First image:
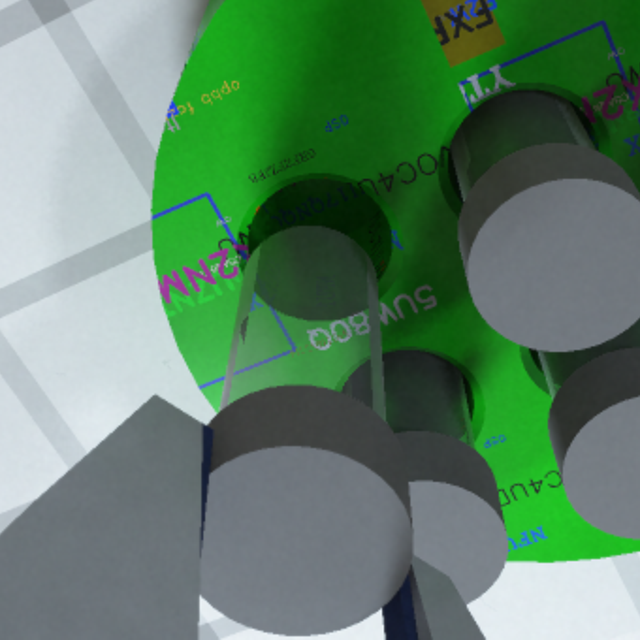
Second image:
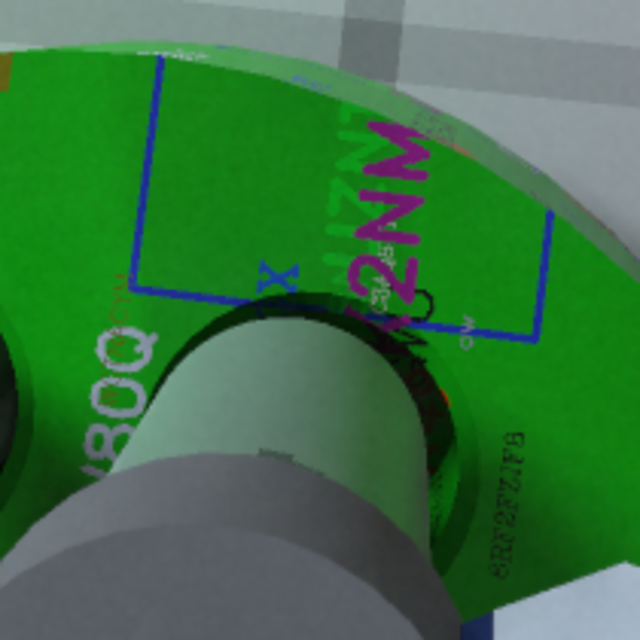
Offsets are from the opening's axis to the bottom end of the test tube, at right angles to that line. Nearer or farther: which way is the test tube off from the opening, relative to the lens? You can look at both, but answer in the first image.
Farther
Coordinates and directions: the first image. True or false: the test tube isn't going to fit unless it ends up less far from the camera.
True
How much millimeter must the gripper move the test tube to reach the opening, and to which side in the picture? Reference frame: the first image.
2 mm to the right
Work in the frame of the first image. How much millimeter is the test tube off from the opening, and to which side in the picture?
2 mm to the left
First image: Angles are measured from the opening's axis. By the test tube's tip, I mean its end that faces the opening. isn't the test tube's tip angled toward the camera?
no
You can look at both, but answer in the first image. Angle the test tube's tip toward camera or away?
toward
